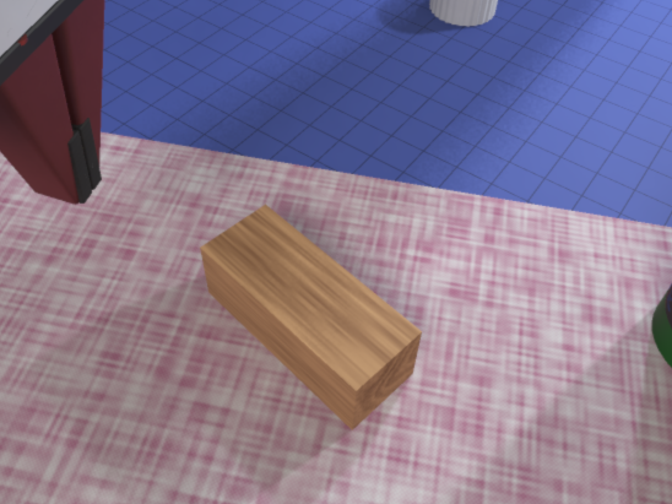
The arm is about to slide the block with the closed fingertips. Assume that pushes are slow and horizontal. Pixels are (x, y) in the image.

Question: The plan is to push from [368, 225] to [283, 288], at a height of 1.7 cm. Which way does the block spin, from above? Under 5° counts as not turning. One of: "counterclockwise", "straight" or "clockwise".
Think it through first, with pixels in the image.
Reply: In the image, it goes mostly left.
The center of mass is at [306, 310].
The push's line passes above the center of mass.
Pushing left, above the center of mass, turns it counterclockwise.
Answer: counterclockwise
